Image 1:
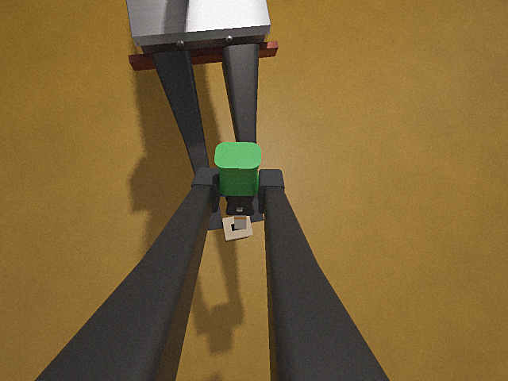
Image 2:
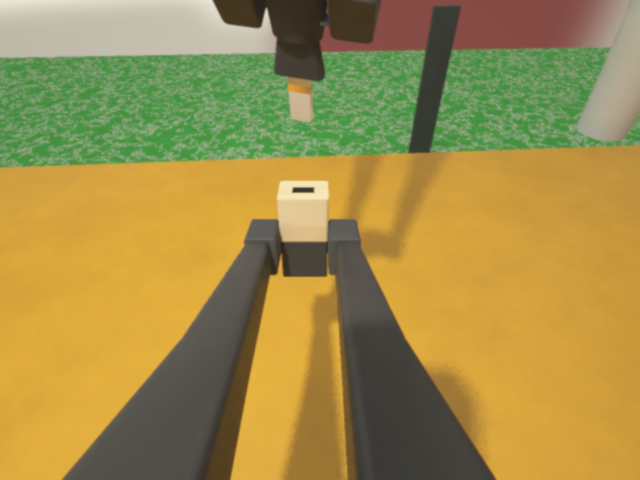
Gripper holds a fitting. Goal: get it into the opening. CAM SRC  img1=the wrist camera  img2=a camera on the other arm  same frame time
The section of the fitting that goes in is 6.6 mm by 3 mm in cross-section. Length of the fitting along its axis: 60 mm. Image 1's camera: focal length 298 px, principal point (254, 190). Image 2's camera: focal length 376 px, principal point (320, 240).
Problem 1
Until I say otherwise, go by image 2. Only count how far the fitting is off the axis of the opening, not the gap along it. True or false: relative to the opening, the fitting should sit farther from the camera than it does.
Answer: False
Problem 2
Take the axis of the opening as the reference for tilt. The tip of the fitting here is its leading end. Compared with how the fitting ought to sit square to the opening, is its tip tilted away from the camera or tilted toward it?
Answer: Away from the camera
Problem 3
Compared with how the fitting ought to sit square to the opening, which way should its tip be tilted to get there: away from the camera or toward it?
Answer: Toward it
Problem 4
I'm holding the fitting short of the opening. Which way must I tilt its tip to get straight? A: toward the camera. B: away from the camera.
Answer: A
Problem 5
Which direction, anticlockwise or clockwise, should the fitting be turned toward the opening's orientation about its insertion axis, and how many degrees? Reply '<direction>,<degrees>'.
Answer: anticlockwise,13
